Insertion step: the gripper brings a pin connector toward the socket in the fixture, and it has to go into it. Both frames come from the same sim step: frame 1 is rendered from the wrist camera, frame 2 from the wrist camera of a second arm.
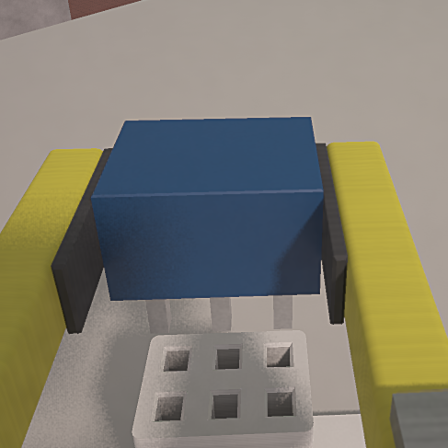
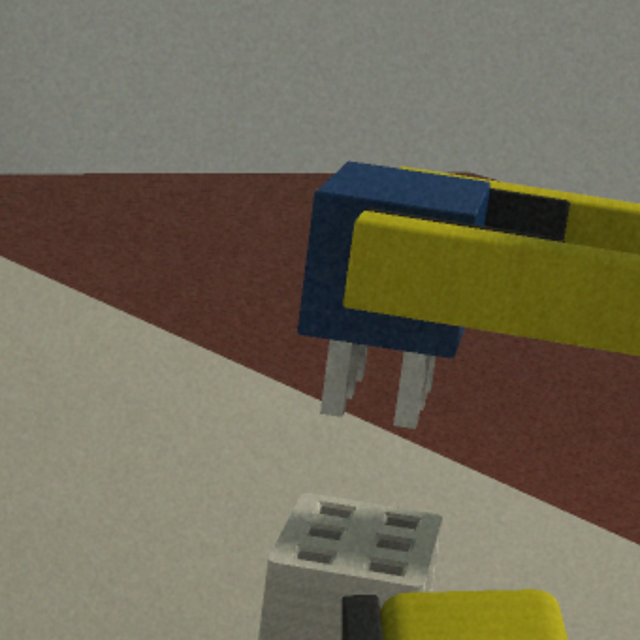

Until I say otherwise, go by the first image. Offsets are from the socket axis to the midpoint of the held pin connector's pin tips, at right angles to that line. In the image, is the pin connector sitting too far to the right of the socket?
Yes
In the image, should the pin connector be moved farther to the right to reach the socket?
No
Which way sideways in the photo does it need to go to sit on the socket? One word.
left
